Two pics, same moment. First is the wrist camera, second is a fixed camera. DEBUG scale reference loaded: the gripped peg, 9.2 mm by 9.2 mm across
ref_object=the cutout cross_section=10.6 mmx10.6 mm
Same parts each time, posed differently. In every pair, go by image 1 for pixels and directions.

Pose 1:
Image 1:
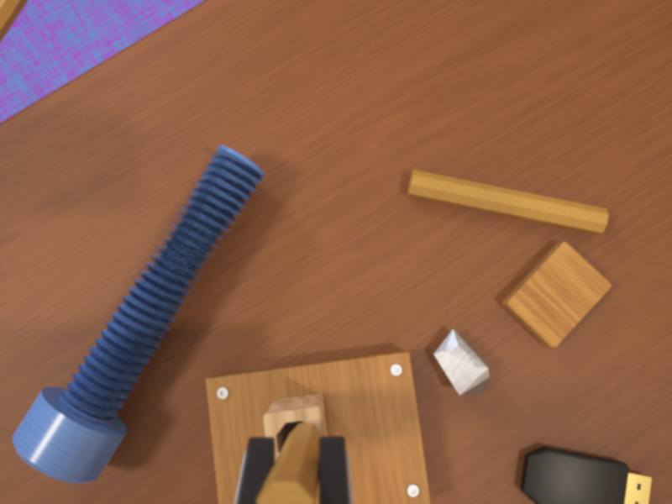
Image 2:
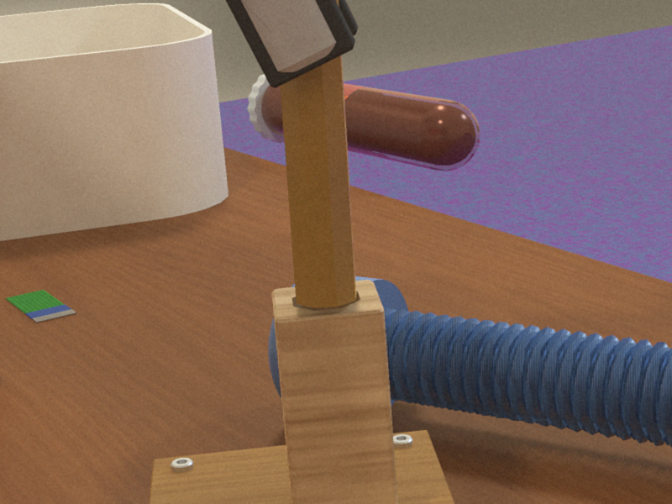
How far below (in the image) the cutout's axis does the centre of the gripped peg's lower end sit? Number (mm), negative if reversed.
0
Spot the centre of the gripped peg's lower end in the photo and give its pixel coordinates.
(306, 440)

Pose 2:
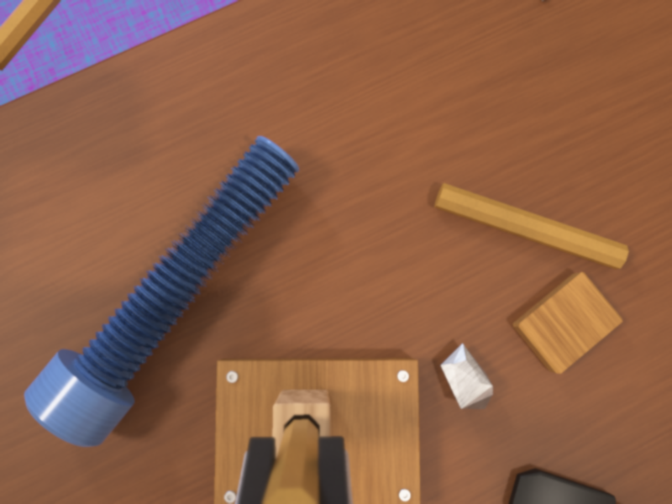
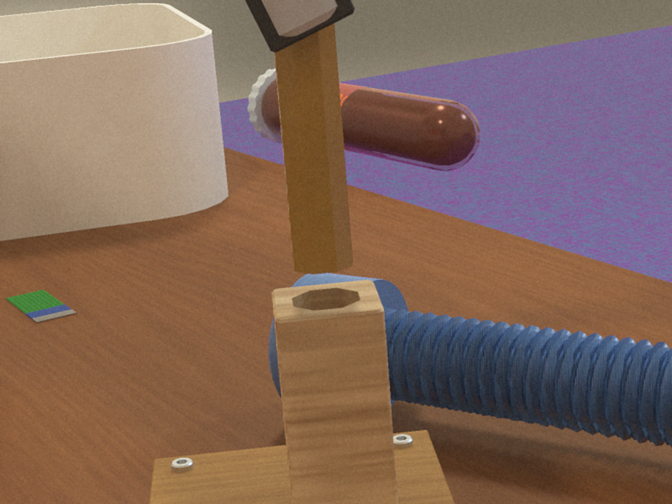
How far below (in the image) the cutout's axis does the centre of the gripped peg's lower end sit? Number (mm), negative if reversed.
0
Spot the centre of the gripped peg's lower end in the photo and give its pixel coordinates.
(301, 436)

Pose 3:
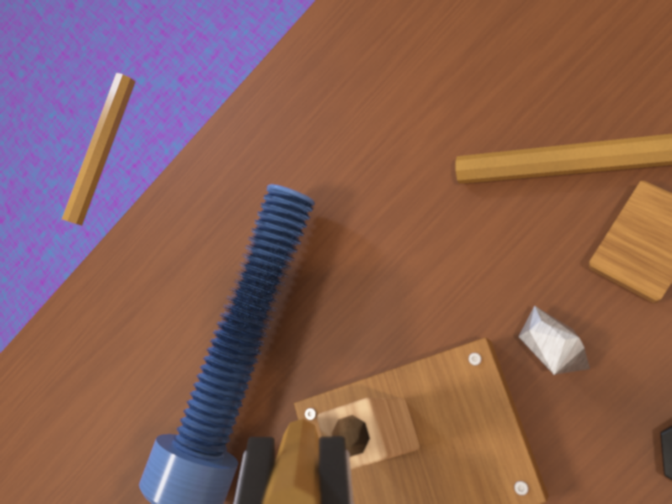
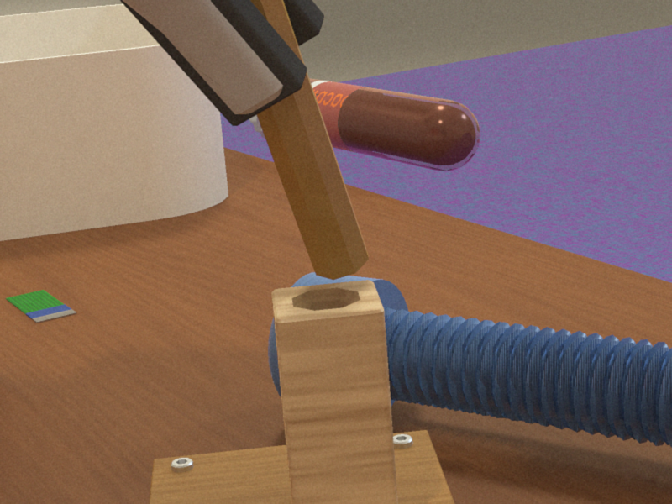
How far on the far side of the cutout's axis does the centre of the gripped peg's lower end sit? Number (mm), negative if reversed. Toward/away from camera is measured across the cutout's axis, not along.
14
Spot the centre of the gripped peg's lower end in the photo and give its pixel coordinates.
(301, 436)

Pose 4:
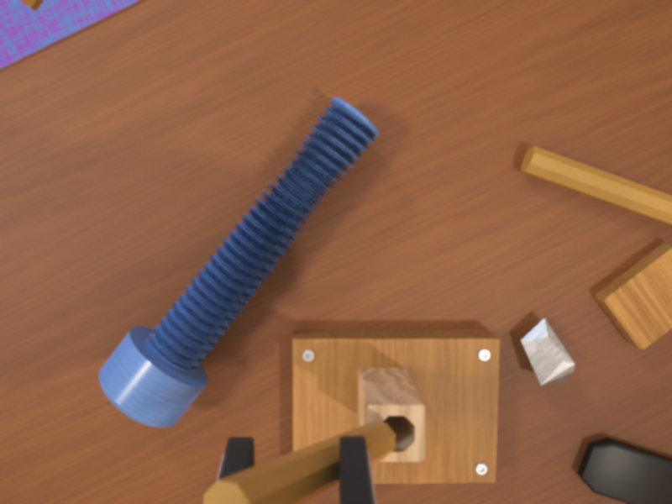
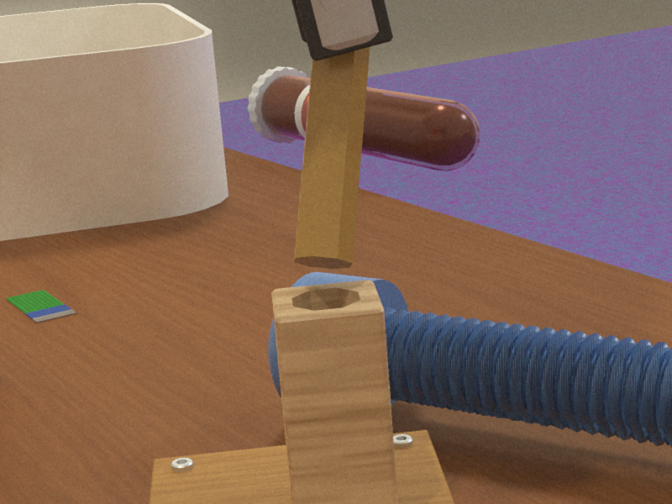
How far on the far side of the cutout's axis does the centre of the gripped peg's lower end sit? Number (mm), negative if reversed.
-2
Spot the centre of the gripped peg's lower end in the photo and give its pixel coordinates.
(379, 439)

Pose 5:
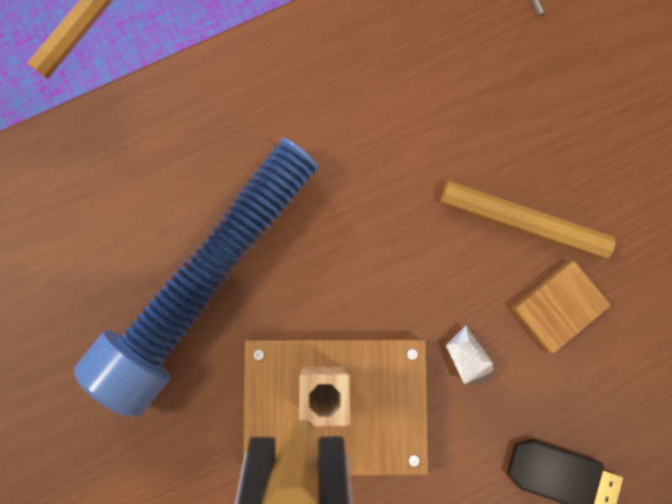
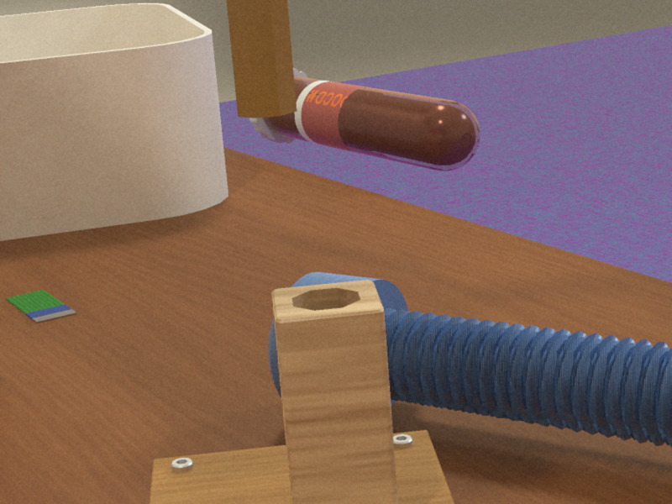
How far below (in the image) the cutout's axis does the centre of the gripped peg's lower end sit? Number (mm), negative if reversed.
6
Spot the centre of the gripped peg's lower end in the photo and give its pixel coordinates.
(301, 436)

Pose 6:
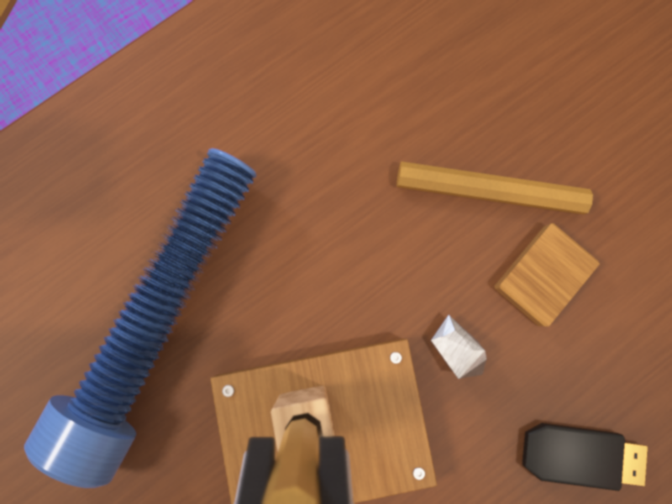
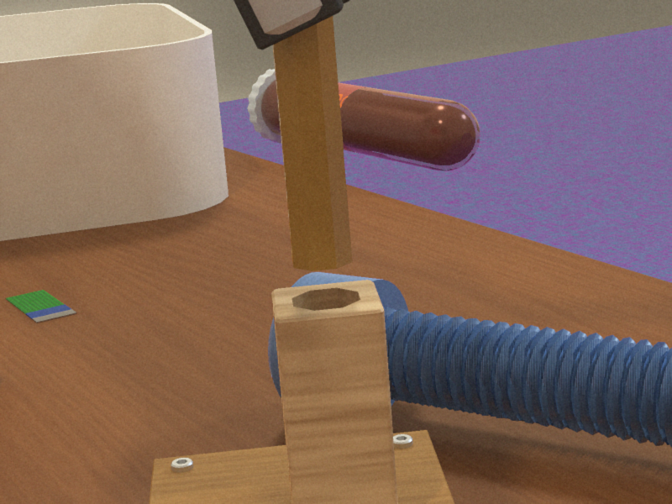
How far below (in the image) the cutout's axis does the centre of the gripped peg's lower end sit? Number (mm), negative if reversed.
0
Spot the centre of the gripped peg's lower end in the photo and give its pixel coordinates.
(301, 436)
